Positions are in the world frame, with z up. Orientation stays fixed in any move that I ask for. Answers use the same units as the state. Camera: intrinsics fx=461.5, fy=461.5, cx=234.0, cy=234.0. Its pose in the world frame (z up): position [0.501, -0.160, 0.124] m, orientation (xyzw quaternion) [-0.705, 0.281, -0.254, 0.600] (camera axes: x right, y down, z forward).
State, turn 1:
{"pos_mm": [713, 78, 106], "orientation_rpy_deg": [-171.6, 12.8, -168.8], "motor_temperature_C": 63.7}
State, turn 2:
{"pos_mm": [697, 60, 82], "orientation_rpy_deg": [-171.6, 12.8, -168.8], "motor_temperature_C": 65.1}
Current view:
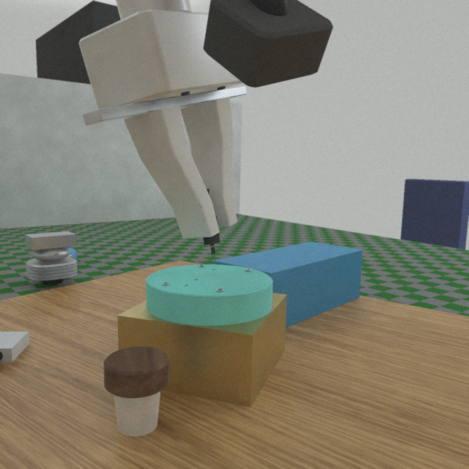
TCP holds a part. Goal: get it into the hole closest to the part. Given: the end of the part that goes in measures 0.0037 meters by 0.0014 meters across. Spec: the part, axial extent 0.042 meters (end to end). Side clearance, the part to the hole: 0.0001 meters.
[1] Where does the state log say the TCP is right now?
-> [697, 60, 82]
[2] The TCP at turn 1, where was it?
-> [713, 78, 106]
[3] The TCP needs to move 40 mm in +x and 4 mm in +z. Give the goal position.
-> [737, 60, 86]
